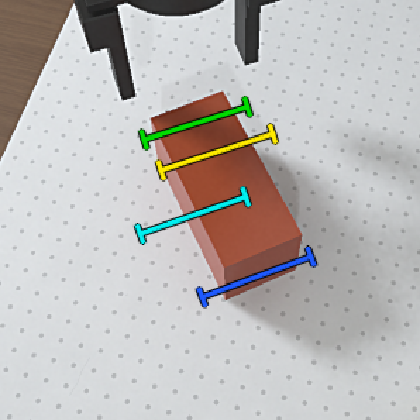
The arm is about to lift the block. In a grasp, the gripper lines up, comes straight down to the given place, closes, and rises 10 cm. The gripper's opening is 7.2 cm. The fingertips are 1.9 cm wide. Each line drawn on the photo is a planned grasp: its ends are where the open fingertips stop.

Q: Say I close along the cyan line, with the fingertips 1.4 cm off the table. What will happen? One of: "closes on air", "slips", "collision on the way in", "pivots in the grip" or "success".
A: collision on the way in
